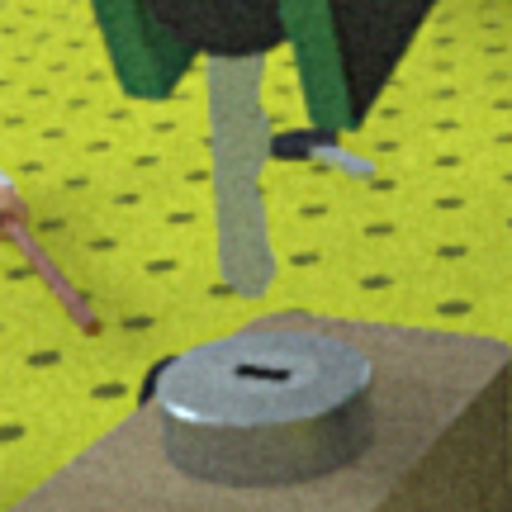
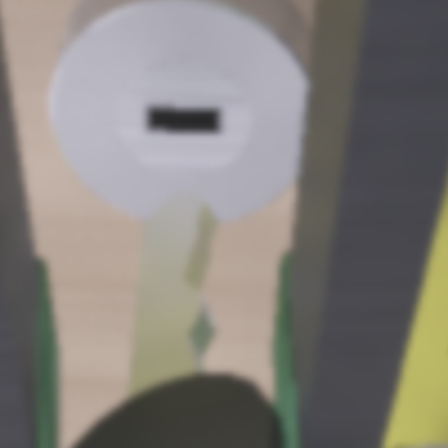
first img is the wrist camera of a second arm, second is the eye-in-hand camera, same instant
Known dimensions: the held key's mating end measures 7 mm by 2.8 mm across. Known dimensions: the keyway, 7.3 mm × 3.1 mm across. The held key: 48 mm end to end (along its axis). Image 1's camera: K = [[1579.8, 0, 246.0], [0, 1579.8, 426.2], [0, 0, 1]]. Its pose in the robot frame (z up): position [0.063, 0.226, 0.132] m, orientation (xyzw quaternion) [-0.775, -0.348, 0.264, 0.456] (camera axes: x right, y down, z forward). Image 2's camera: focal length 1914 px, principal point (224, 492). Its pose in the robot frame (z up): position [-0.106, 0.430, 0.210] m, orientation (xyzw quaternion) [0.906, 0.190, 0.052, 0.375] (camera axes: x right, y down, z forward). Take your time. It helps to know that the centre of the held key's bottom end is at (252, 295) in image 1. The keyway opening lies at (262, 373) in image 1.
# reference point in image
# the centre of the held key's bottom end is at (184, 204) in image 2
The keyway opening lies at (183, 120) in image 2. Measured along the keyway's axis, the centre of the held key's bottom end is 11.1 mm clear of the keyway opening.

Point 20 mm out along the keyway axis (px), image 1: (247, 216)
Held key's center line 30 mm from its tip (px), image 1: (237, 36)
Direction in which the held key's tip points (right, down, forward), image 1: [0.06, 0.90, 0.44]
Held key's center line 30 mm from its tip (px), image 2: (171, 413)
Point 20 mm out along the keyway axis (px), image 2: (169, 245)
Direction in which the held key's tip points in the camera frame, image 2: [0.02, -0.68, 0.73]
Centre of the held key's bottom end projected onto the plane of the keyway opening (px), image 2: (191, 137)
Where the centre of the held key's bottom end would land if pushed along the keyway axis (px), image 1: (260, 381)

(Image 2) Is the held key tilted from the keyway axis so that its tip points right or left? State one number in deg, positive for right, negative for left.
-1

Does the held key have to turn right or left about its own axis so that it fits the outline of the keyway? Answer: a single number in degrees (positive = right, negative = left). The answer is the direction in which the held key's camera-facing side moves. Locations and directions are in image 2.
27

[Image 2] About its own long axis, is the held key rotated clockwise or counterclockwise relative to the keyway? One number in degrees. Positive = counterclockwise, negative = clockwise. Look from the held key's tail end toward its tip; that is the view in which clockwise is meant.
27

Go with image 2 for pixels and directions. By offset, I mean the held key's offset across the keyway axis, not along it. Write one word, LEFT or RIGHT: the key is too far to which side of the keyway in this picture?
RIGHT

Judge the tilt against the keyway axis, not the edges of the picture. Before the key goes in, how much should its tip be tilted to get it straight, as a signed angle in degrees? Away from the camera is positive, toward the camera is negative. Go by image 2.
-2°

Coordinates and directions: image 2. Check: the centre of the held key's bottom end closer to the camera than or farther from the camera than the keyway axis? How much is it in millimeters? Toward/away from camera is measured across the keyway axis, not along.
Farther, 1.9 mm

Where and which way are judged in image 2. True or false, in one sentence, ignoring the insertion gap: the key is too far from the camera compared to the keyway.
True, it is too far from the camera.
